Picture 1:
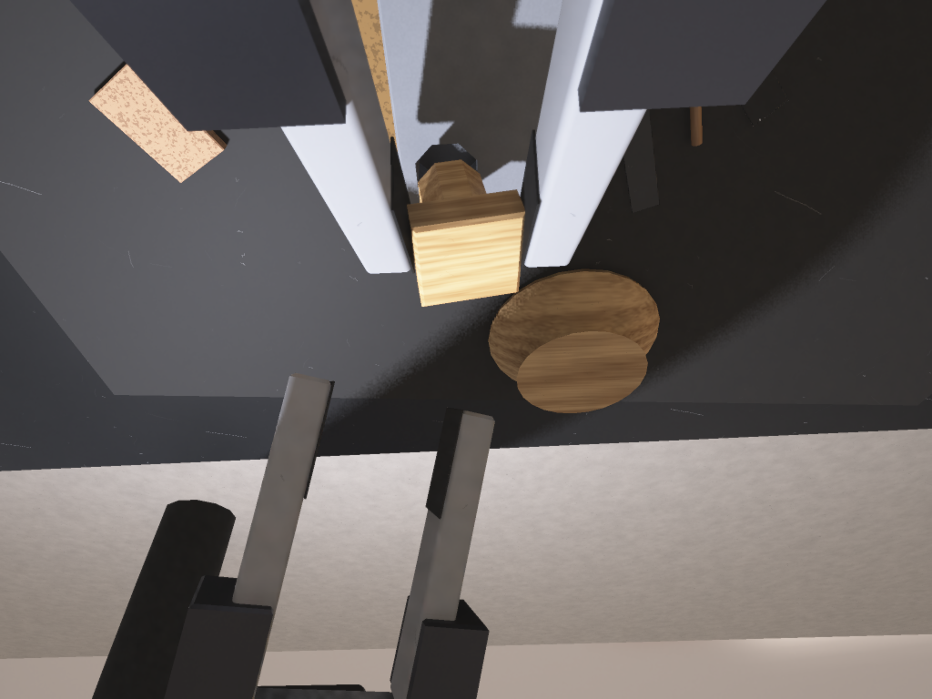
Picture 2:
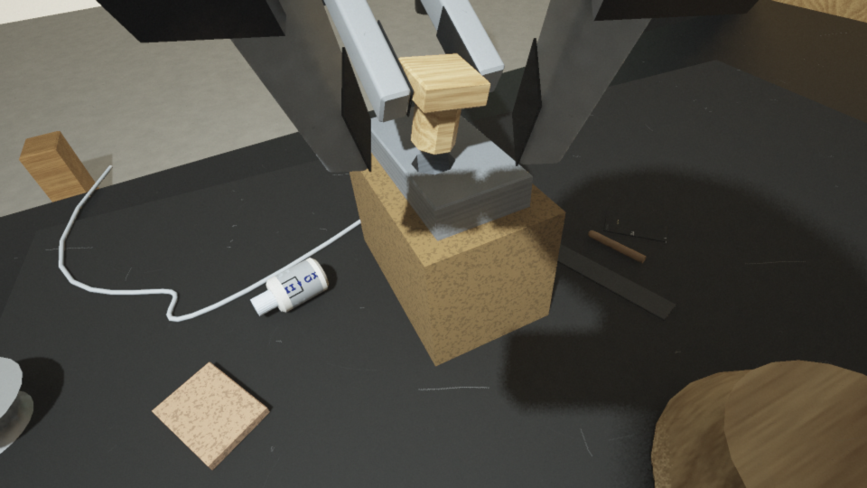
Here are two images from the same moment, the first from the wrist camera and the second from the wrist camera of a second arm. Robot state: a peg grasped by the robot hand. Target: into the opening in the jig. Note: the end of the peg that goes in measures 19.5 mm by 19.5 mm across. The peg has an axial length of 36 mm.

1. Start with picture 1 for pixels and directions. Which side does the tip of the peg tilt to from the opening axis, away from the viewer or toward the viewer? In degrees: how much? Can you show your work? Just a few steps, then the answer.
Tip at [449, 187]
30 mm back along its center line: [466, 251]
If it were straight, that would be at [449, 244]
The difference has a component of 7.7 px away from the viewer
At about 2.96 px/mm, that's 7.7 / 2.96 = 2.6 mm
Its rear end leans asin(2.6 / 30) = 5° that way, so its tip points toward the viewer
=> toward, 5°
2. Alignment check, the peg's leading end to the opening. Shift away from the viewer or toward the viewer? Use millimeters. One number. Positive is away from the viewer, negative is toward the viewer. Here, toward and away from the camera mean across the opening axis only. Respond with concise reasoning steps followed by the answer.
Picture 1: tip at [449, 187], opening at [446, 174]
Picture 2: tip at [433, 143], opening at [433, 161]
Let g be the gap along the axis, d the offset away from picture 1's camera, and s the offset to the right in picture 1
s ≈ 0.8 mm
In picture 1 it looks 4.1 mm out along the axis: 0.47 g + 0.88 d = 4.1
In picture 2 it looks 8.7 mm out along the axis: 0.84 g - 0.51 d + 0.18 s = 8.7
Solving: g = 9.8 mm, d = -0.6 mm
=> 0.6
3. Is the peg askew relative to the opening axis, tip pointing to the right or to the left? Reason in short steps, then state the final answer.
Tip at [449, 187]
30 mm back along its center line: [466, 251]
If it were straight, that would be at [449, 244]
The difference has a component of 17.8 px to the right
At about 3.58 px/mm, that's 17.8 / 3.58 = 5.0 mm
Its rear end leans asin(5.0 / 30) = 10° that way, so its tip points to the left
=> left
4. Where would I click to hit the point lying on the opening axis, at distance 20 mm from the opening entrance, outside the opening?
[446, 207]
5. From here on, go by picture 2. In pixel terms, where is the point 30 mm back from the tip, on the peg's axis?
[441, 82]
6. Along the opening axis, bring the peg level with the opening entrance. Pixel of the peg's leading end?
[434, 160]
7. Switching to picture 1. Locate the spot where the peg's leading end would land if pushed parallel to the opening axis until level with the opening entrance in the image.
[449, 172]
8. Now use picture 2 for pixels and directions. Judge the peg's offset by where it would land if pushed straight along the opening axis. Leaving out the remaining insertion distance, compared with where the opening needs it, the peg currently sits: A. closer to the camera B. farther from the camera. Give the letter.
B
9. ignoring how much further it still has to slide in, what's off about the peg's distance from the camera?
it's too far
